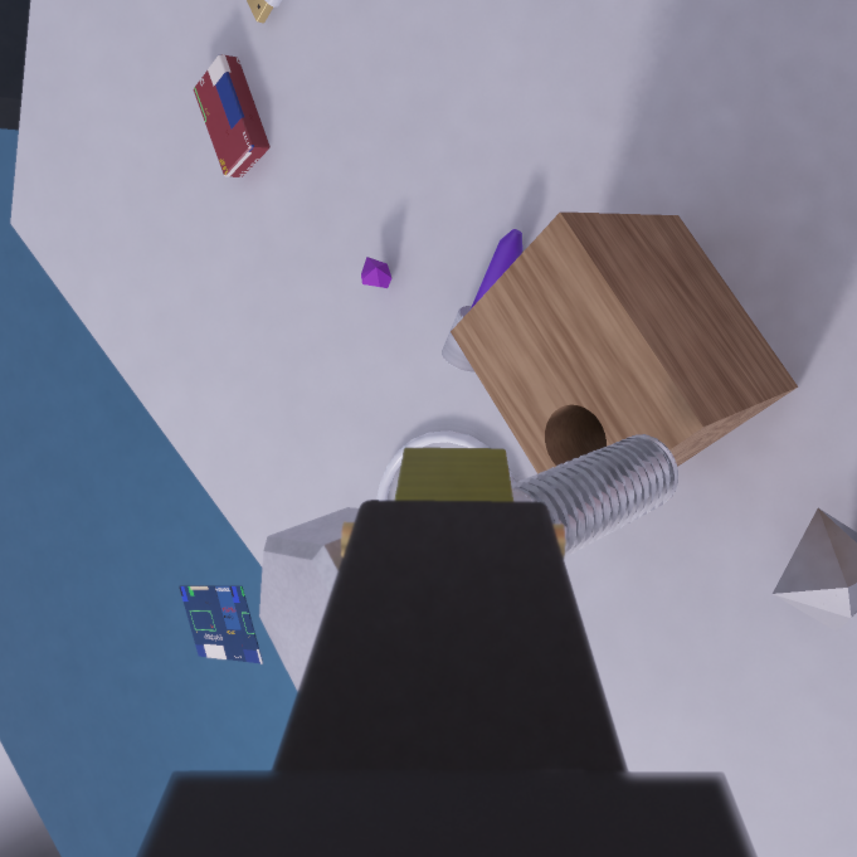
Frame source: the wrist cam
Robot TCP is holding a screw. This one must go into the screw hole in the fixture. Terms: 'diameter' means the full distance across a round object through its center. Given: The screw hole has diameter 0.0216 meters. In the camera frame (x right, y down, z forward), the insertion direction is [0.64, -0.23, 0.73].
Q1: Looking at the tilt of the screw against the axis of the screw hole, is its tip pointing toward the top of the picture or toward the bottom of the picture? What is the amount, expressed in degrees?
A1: Up, 1°
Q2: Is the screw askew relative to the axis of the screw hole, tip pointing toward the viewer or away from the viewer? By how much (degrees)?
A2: Toward, 5°
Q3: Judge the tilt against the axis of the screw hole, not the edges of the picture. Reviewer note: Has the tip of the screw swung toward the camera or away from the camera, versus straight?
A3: The tip has swung 5° toward the camera.
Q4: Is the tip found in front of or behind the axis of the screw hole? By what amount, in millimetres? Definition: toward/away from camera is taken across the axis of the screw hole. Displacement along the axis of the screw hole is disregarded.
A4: In front, 25.8 mm
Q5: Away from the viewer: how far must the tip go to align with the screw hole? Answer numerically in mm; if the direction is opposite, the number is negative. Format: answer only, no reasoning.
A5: 25.8
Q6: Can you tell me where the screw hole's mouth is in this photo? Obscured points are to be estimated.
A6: (574, 441)
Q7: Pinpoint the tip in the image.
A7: (646, 470)
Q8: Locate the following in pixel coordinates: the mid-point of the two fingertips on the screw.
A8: (453, 559)
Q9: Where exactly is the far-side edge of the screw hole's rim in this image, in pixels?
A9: (547, 452)
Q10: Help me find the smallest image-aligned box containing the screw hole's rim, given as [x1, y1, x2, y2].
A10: [544, 404, 606, 476]
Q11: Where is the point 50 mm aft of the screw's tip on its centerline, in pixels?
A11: (518, 530)
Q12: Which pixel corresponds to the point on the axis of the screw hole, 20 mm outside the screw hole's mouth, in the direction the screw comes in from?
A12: (534, 455)
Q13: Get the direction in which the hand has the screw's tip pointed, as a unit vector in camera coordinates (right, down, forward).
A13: [0.70, -0.27, 0.66]
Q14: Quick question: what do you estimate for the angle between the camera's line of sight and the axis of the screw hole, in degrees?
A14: 35°
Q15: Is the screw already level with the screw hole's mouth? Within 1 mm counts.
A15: No
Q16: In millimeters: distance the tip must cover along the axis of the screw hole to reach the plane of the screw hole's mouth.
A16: 11.5 mm
